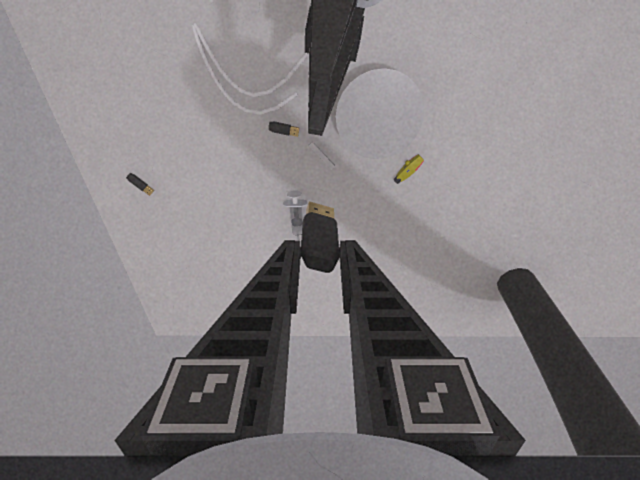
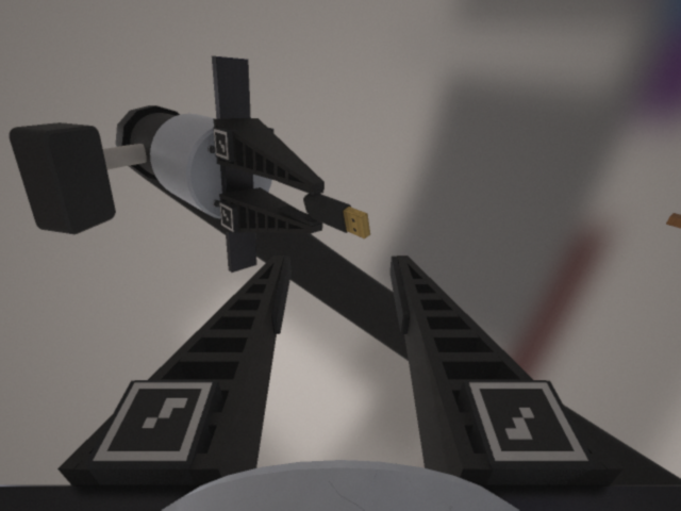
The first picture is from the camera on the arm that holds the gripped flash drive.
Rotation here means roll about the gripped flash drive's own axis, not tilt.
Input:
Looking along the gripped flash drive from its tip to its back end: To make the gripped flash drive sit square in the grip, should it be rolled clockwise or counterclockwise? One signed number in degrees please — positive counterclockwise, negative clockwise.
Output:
-18

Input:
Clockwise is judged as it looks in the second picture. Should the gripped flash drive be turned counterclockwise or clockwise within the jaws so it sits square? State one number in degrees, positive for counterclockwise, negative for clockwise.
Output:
-18

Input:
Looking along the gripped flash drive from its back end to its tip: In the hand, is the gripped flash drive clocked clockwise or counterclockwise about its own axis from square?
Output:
clockwise
